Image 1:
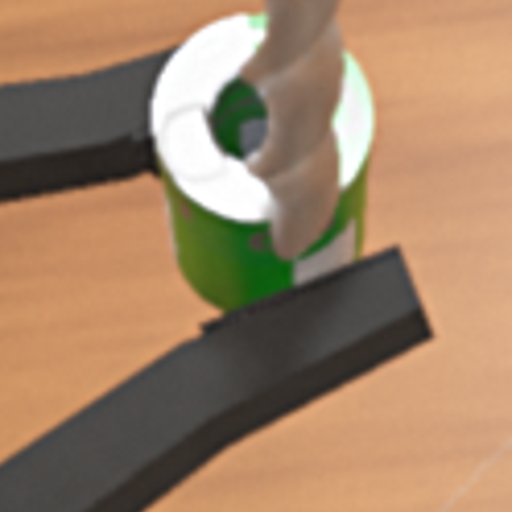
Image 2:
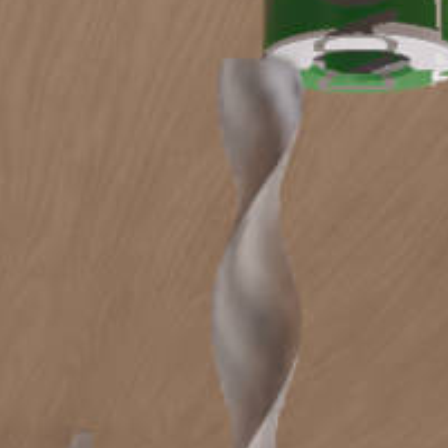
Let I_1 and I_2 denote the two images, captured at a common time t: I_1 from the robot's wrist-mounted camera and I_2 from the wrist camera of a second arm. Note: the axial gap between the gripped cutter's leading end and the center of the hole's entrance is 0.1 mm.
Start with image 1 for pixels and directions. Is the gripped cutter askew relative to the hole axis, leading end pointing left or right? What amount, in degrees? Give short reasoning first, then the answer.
Leading end at (293, 214)
30 mm back along its center line: (291, 51)
If it were straight, that would be at (291, 51)
The difference has a component of 0.0 px right
At about 15.78 px/mm, that's 0.0 / 15.78 = 0.0 mm
Its back end leans asin(0.0 / 30) = 0° that way
So: 0 deg
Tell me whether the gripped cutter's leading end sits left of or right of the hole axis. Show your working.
Leading end at (293, 214), hole at (262, 115)
Gap along the axis ≈ 0.1 mm
Pushed straight in, it lands at (293, 215)
Its miss has a component of 28.2 px right
Scale that way ≈ 13.51 px/mm
Offset = 28.2 / 13.51 = 2.1 mm
So: Right
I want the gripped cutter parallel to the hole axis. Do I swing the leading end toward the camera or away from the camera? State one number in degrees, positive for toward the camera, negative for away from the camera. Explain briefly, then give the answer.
If it were straight, the gripped cutter would be seen about 20° from end-on
It's seen about 20° from end-on
Its back end leans 20 - 20 = 0°
So: 0
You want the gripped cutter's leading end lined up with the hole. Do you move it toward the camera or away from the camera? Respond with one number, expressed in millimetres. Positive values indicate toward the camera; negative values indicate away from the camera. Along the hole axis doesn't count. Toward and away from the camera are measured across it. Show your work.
Image 1: leading end at (293, 214), hole at (262, 115)
Image 2: leading end at (260, 66), hole at (361, 65)
Let g be the gap along the axis, d the offset away from image 1's camera, and s the offset to the right in image 1
s ≈ 2.1 mm
In image 1 it looks -7.3 mm out along the axis: 0.37 g + 0.93 d - 0.01 s = -7.3
In image 2 it looks 0.0 mm out along the axis: 0.96 g + 0.09 d + 0.28 s = 0.0
Solving: g = 0.1 mm, d = -7.9 mm
So: -7.9
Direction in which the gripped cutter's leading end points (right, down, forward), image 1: [0.04, 0.48, 0.87]
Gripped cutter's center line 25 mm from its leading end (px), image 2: (254, 386)
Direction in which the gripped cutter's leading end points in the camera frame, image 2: [0.00, -0.93, 0.38]
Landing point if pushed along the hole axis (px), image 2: (260, 64)
